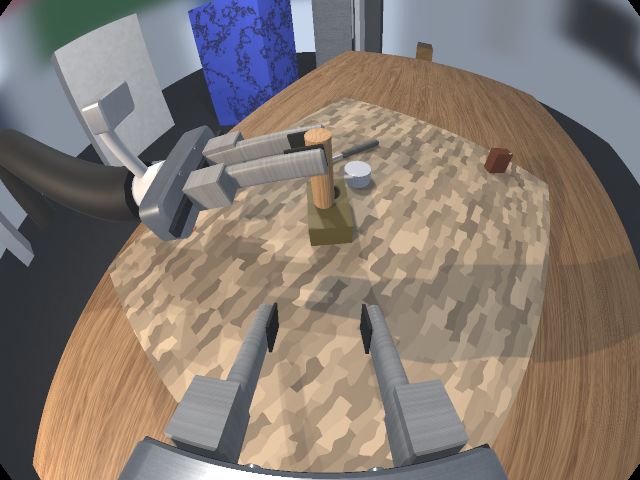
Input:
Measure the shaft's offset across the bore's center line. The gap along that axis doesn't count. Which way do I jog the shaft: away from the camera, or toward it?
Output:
away

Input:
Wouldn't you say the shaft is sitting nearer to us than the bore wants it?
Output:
Yes

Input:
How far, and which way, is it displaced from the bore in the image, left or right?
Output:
4.1 mm left

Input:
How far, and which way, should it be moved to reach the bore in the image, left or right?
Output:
4.1 mm right

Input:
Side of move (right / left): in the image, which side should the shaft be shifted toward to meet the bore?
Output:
Right

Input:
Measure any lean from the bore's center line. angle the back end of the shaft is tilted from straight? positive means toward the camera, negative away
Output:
+3.6°
